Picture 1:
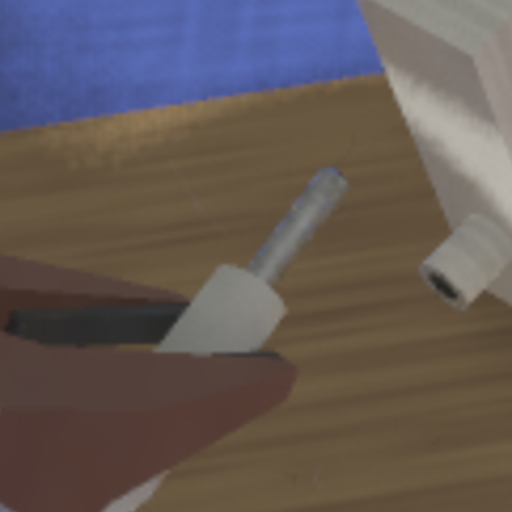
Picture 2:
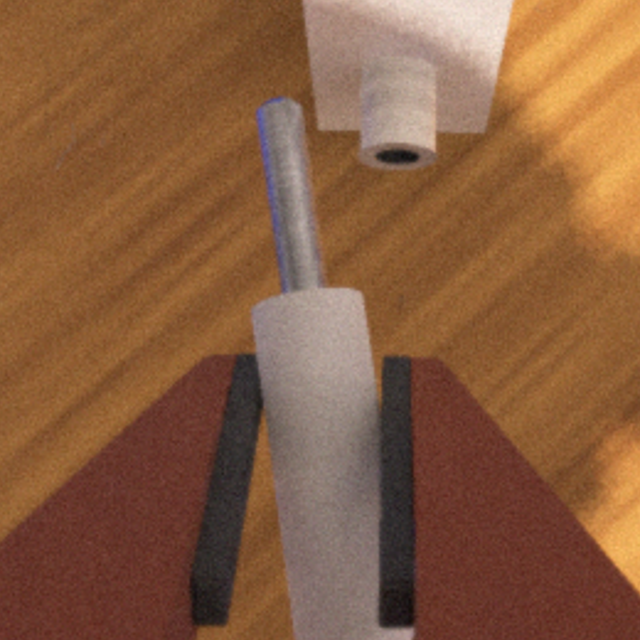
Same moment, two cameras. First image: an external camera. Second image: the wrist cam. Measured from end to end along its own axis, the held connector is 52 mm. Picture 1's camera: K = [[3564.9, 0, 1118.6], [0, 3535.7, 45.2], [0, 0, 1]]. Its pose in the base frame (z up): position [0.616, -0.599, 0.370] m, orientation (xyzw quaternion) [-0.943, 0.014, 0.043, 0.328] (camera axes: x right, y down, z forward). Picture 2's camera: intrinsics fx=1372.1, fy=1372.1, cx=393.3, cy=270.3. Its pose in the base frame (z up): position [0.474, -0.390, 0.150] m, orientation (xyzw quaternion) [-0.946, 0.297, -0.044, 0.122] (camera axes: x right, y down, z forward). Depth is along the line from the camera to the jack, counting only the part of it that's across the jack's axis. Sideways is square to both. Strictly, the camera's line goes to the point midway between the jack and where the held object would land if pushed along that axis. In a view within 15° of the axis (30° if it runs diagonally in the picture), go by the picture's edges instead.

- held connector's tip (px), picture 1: (337, 175)
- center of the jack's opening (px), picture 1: (443, 286)
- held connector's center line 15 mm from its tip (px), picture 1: (265, 271)
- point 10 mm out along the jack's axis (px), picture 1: (387, 344)
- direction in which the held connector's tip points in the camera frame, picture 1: [0.44, -0.73, 0.52]
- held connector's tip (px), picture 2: (277, 104)
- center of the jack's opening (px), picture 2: (397, 156)
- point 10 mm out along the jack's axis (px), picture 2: (396, 253)
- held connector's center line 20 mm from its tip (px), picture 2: (310, 326)
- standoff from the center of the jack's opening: 1.4 mm
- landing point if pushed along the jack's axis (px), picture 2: (278, 89)
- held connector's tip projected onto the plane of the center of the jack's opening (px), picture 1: (344, 168)
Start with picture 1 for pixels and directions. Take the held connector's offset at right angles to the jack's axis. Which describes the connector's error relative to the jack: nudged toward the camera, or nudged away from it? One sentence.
It's nudged toward the camera.
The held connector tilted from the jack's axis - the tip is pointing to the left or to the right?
left
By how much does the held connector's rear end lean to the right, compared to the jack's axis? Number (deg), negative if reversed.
+8
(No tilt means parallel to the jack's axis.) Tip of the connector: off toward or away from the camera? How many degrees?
Away, 6°
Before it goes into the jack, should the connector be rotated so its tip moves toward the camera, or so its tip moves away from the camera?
It should be rotated so its tip moves toward the camera.
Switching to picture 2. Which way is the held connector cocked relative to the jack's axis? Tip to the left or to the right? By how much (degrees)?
left, 10°
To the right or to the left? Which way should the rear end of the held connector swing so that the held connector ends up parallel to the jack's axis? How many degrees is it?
left, 10°
